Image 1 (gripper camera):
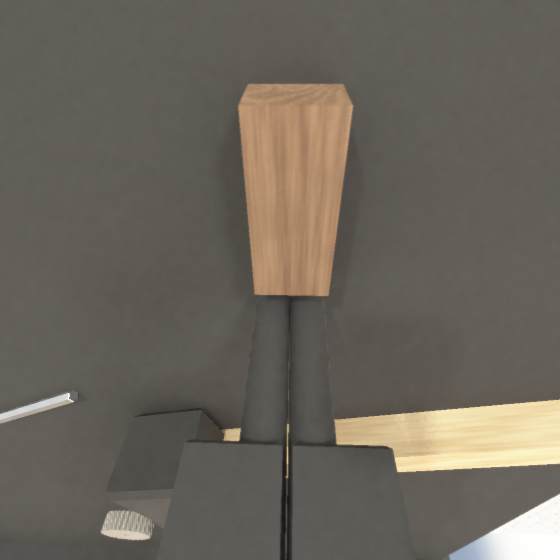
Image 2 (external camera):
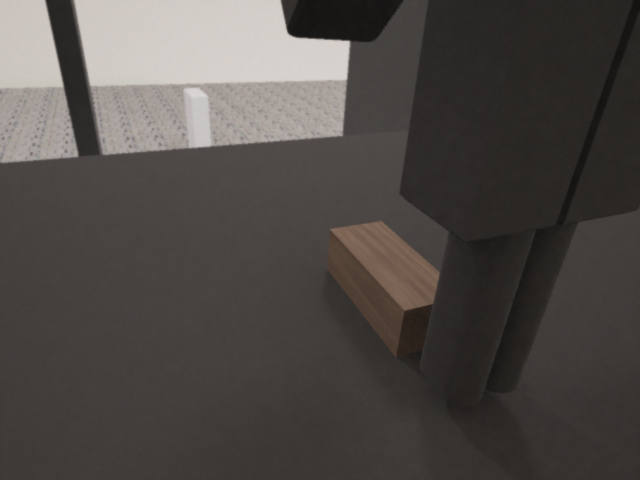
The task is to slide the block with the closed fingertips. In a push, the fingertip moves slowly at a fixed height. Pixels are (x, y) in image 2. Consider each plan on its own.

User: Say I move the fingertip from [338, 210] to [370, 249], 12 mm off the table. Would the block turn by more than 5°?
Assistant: No

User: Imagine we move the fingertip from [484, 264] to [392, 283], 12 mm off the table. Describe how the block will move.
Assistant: It slides, and turns clockwise by about 30° (seen from above).

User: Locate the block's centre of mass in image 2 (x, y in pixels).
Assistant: [387, 280]

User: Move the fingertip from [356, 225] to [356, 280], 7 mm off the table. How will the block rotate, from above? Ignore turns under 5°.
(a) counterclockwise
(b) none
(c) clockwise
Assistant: a

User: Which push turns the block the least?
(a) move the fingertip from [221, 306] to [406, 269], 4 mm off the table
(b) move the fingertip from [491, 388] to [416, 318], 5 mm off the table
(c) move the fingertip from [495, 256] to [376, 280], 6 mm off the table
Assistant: (b)

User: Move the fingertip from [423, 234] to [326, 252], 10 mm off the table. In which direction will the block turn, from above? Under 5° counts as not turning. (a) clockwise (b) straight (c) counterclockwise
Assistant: c
